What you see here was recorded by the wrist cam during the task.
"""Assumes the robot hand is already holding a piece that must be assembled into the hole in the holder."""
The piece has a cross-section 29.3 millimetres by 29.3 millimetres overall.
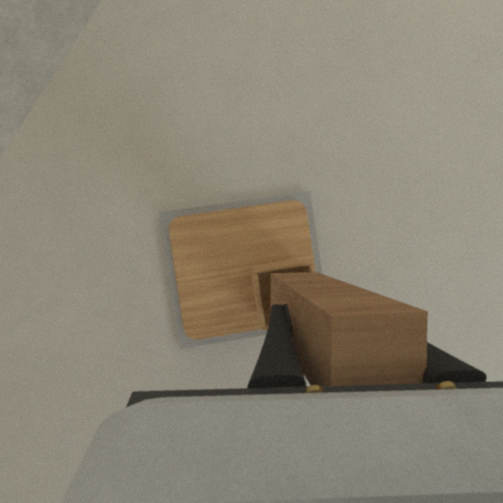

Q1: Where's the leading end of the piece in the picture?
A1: (294,296)
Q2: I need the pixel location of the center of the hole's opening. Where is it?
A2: (287,295)
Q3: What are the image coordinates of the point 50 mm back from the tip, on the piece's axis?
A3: (329,324)
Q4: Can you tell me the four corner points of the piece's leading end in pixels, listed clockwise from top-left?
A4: (270,273), (317,272), (316,318), (270,321)
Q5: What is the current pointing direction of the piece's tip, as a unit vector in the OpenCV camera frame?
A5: [-0.13, -0.05, 0.99]
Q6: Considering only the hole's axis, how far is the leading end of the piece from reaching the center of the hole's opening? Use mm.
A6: Hard to tell from nearly end-on: probably 0 to 14 mm. A side view would settle it.
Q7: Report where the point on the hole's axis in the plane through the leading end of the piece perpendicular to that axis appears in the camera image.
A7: (289,297)
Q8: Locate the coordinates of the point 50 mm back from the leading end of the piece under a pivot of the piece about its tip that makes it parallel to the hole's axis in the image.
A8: (320,317)
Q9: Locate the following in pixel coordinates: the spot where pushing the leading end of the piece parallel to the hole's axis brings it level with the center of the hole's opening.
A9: (292,294)
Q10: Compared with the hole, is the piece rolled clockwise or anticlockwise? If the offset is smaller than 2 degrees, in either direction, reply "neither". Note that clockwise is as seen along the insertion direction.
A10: Clockwise
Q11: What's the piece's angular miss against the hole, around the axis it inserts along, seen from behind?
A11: 8 degrees clockwise
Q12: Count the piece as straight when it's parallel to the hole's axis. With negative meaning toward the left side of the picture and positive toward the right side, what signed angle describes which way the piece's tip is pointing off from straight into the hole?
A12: -4°
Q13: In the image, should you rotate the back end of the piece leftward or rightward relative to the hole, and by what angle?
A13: Leftward, 4°
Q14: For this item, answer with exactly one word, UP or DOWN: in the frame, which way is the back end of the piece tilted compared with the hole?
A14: DOWN
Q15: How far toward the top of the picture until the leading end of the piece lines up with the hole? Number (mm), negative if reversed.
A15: -0.4
